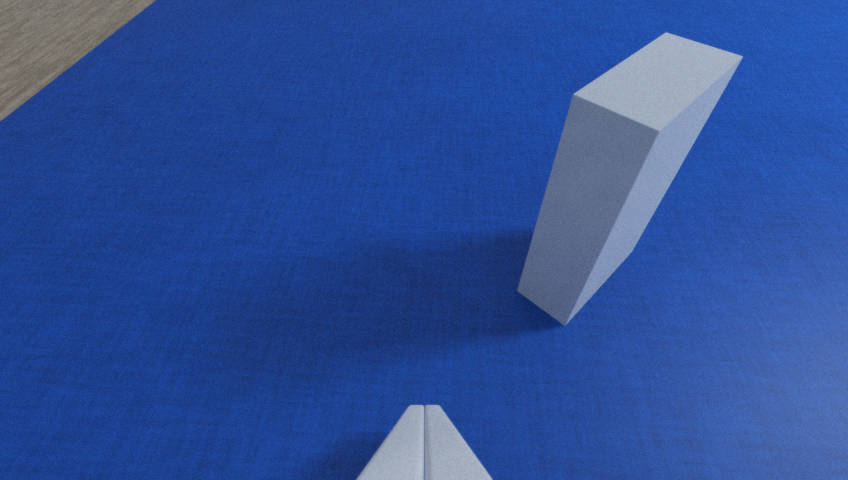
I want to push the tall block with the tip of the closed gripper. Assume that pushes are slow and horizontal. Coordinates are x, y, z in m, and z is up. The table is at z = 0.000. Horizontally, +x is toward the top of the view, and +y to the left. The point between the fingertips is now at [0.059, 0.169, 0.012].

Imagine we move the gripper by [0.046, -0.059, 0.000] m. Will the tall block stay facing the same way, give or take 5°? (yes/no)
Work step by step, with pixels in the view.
The push goes from [424, 412] to [581, 288].
In the view, it goes mostly right.
The center of mass is at [610, 194]. Projected to the push's height, it's at [584, 253].
The push's line passes below the center of mass.
Pushing right, below the center of mass, turns it counterclockwise.
Answer: no
